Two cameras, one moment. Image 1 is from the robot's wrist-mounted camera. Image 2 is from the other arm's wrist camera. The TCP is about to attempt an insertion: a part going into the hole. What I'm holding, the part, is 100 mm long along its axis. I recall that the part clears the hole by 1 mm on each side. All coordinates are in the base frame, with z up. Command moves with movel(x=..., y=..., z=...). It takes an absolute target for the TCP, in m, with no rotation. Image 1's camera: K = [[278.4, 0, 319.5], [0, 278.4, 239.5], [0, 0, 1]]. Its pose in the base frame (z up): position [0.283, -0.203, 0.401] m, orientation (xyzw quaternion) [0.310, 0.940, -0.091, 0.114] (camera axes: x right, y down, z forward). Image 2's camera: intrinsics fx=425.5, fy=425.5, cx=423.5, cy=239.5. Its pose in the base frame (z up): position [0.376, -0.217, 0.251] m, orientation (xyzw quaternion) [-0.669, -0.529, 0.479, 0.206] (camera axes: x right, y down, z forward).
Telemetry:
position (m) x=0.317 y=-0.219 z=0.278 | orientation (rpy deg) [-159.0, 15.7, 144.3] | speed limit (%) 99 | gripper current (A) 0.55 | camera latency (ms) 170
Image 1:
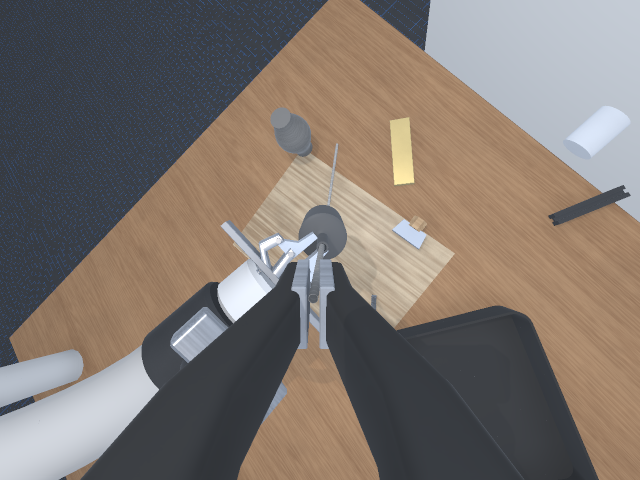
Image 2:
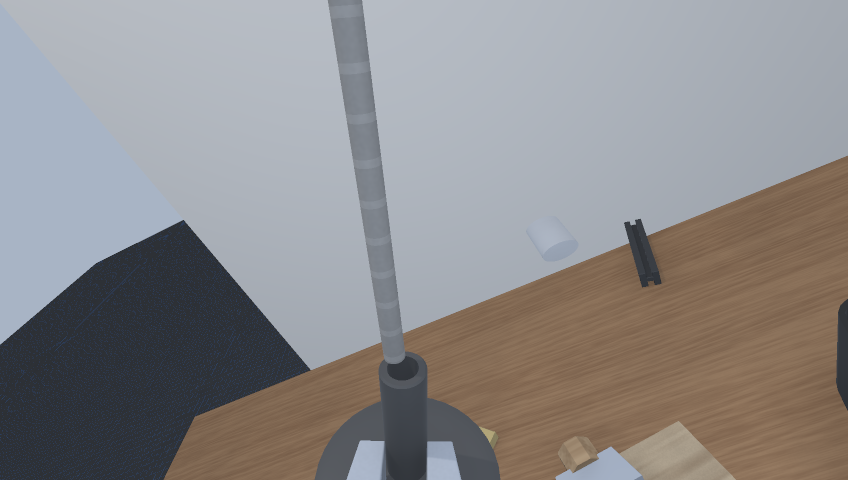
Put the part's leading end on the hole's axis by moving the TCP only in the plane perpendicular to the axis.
movel(x=0.318, y=-0.218, z=0.277)
